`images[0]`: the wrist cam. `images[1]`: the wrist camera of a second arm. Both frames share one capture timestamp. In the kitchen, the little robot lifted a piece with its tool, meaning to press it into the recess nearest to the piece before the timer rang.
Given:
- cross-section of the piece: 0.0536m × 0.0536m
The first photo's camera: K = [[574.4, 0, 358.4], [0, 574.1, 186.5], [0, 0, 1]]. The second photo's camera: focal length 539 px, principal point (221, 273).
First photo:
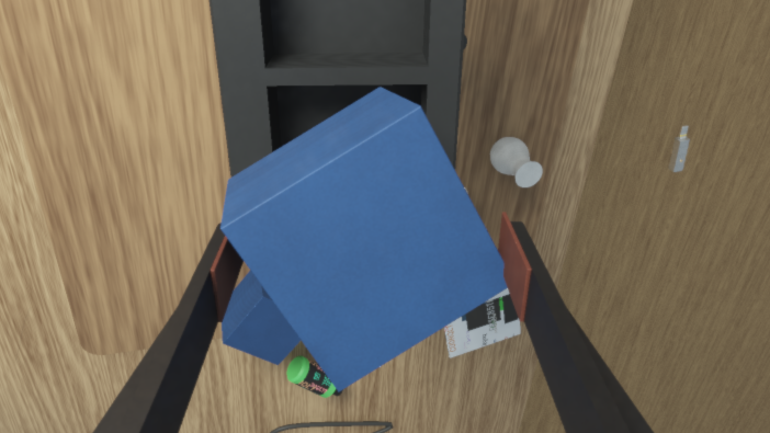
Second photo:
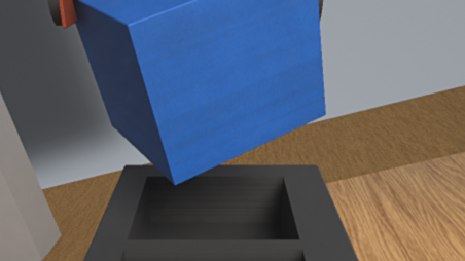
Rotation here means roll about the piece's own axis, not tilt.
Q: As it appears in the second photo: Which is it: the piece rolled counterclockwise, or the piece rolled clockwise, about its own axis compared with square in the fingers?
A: counterclockwise
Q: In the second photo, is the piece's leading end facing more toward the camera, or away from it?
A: away
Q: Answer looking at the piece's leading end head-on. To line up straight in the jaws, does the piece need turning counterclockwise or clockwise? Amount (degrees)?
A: counterclockwise, 29.4°
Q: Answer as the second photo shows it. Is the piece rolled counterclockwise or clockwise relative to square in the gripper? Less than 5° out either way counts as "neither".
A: counterclockwise
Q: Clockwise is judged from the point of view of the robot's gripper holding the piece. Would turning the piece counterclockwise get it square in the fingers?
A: no
